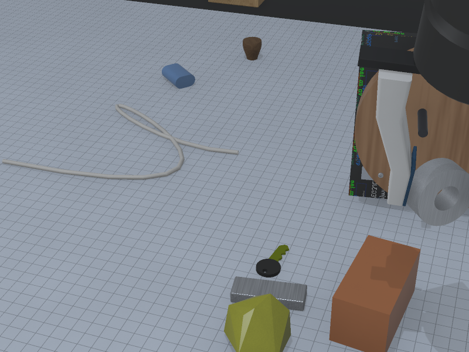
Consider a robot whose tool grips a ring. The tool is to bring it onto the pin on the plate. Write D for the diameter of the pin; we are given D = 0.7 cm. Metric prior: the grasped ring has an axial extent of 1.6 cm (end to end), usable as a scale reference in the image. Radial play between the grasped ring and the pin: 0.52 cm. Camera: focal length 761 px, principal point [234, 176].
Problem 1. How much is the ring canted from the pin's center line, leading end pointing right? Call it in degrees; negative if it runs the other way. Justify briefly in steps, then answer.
Leading end at [432, 185]
10 mm back along its center line: [441, 193]
If it were straight, that would be at [433, 194]
The difference has a component of 8.0 px right
At about 1.65 px/mm, that's 8.0 / 1.65 = 4.8 mm
Its tail end leans asin(4.8 / 10) = 29° that way, so its leading end points left
So: -29
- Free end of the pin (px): [422, 133]
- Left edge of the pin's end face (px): [417, 133]
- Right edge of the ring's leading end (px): [460, 175]
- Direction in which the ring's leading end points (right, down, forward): [-0.31, -0.47, 0.82]
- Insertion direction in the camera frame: [0.19, -0.53, 0.83]
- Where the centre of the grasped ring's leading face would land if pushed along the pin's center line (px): [430, 134]
